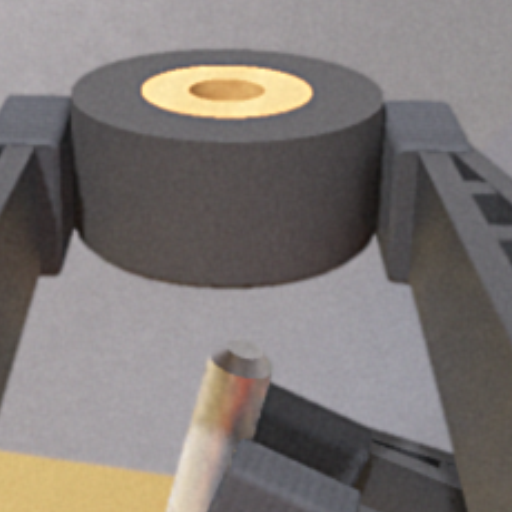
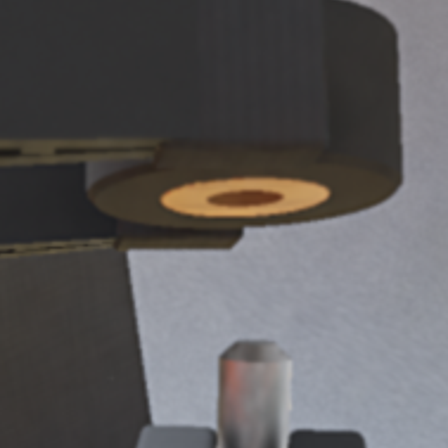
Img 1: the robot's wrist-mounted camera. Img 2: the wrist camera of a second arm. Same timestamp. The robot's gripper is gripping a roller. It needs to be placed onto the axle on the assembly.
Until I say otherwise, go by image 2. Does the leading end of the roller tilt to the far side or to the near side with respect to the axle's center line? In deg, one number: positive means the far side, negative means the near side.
-13
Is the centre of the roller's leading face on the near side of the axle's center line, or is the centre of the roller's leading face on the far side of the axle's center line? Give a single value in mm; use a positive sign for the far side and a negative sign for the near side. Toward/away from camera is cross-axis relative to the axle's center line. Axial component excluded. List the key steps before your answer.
Image 2: leading end at [245, 198], axle at [255, 342]
Image 1: leading end at [224, 226], axle at [244, 349]
Let g be the gap along the axis, d the offset away from image 2's camera, and s the offset to the right in image 2
s ≈ -1.5 mm
In image 2 it looks 15.0 mm out along the axis: 0.99 g + 0.11 d = 15.0
In image 1 it looks -5.9 mm across the axis (right is positive): -1.0 d + 0.05 s = -5.9
Solving: g = 14.5 mm, d = 5.8 mm
Final answer: 5.8
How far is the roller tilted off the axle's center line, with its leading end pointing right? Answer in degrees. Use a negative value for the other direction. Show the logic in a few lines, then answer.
Leading end at [245, 198]
10 mm back along its center line: [241, 104]
If it were straight, that would be at [247, 100]
The difference has a component of 6.3 px left
At about 9.57 px/mm, that's 6.3 / 9.57 = 0.7 mm
Its tail end leans asin(0.7 / 10) = 4° that way, so its leading end points right
Final answer: 4
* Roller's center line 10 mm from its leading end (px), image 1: [225, 141]
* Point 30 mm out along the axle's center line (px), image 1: [313, 107]
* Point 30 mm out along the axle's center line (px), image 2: [264, 38]
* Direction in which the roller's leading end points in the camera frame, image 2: [0.04, 1.00, -0.01]
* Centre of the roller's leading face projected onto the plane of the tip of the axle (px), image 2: [241, 335]
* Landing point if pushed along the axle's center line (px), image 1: [194, 339]
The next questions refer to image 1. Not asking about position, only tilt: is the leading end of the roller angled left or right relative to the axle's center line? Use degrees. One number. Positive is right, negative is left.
13
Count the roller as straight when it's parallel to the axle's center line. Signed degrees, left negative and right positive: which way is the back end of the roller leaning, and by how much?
-13°
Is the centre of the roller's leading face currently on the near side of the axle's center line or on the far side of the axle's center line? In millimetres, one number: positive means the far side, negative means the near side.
-1.1
